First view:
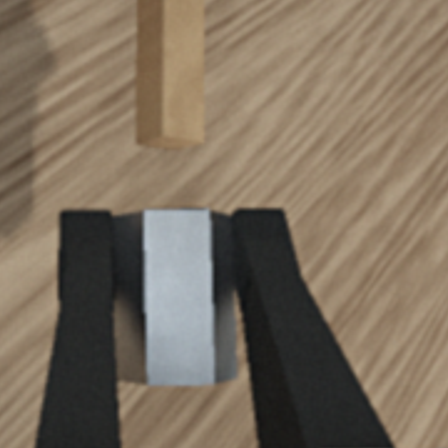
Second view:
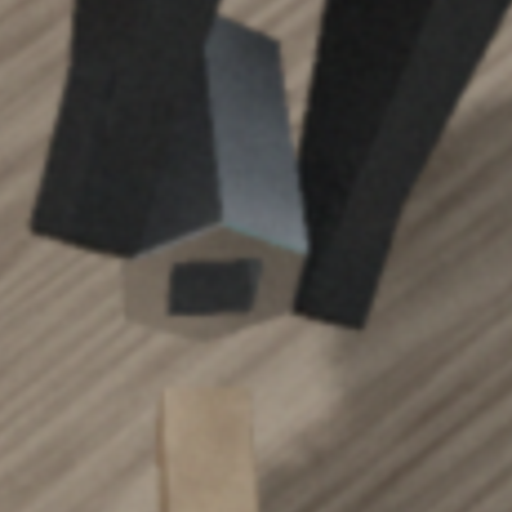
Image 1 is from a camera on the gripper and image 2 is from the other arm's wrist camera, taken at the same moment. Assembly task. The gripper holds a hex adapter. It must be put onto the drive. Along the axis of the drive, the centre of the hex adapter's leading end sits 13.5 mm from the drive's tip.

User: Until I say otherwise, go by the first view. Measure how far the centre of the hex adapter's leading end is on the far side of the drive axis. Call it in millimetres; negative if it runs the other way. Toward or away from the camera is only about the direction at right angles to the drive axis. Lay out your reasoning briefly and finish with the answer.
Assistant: The first view: leading end at [171, 214], drive at [169, 143]
The second view: leading end at [213, 288], drive at [201, 412]
Let g be the gap along the axis, d the offset away from the first view's camera, and s the offset to the right in the first view
s ≈ 0.5 mm
In the first view it looks 12.5 mm out along the axis: 0.98 g + 0.21 d = 12.5
In the second view it looks 2.0 mm across the axis (right is positive): -0.67 d - 0.74 s = 2.0
Solving: g = 13.5 mm, d = -3.5 mm
Answer: -3.5

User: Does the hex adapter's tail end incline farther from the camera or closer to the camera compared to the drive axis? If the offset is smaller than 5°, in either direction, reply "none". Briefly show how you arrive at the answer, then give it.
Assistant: If it were straight, the hex adapter would be seen about 83° from end-on
It's seen about 84° from end-on
Its tail end leans 84 - 83 = 1° farther from the camera, so its leading end points closer to the camera
Answer: none
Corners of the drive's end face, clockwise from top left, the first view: [133, 145], [162, 135], [205, 142], [175, 150]
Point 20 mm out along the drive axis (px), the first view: [168, 252]
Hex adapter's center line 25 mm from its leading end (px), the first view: [174, 356]
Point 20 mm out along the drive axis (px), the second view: [192, 258]
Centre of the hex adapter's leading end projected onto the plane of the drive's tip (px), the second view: [220, 395]
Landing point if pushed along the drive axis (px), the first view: [171, 139]

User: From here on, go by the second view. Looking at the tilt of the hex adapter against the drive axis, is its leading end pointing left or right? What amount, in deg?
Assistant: Right, 2°

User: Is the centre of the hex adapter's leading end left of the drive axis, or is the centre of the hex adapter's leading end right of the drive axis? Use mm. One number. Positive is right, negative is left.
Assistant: 2.1
